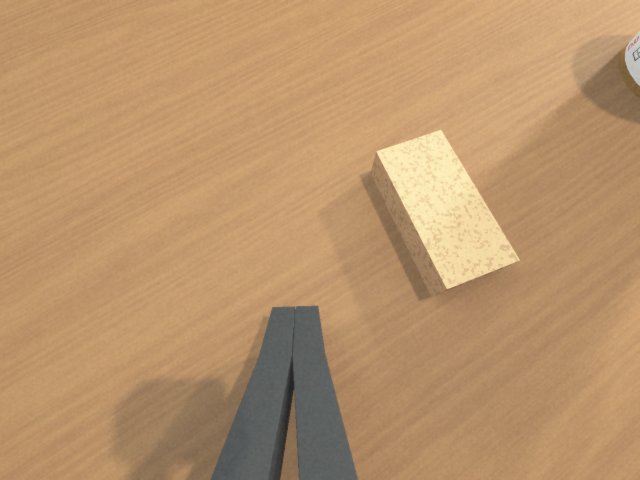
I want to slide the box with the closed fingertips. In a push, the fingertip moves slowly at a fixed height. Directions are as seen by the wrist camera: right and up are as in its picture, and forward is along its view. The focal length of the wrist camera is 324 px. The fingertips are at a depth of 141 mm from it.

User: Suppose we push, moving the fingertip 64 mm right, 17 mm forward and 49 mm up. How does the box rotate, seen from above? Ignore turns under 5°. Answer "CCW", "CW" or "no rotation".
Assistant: no rotation

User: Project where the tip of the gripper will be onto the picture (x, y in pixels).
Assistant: (429, 212)

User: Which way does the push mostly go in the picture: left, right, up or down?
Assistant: right

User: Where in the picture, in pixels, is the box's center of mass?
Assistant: (436, 211)

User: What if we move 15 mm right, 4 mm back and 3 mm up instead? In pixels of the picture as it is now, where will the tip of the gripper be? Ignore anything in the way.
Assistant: (331, 316)

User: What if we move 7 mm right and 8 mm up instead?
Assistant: (312, 301)

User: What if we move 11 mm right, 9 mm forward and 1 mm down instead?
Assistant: (322, 318)
